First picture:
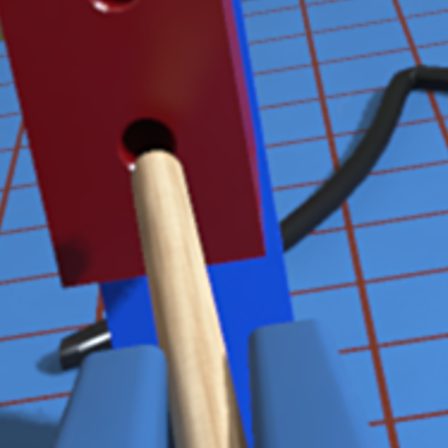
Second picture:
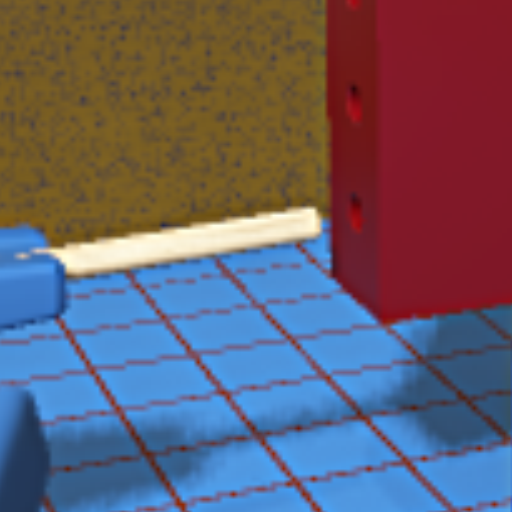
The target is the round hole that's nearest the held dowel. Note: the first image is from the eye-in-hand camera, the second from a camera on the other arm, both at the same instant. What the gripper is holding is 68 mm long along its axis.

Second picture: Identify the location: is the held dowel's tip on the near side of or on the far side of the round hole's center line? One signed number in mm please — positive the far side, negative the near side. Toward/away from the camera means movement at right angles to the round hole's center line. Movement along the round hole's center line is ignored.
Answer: -0.9

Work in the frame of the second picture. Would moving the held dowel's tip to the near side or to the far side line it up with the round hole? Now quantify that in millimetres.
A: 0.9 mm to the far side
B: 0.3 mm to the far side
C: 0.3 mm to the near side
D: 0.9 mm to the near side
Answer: A

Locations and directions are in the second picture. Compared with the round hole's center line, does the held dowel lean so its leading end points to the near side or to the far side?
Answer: far side

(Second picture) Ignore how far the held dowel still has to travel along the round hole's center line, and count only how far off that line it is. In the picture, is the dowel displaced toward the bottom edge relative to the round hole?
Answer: Yes

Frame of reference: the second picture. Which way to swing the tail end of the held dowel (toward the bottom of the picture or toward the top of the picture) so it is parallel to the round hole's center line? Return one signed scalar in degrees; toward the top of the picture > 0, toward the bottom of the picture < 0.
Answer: +1
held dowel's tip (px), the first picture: (156, 174)
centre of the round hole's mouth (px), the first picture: (147, 145)
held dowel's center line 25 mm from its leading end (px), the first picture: (177, 277)
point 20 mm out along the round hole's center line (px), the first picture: (142, 223)
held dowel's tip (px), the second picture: (314, 223)
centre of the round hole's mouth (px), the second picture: (355, 213)
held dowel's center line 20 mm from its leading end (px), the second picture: (198, 243)
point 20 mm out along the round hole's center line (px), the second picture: (237, 229)
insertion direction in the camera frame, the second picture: [0.93, -0.13, 0.35]
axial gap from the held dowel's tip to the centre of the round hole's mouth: 7.4 mm
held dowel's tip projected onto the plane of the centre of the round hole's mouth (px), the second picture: (357, 218)
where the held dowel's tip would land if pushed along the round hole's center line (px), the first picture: (157, 147)
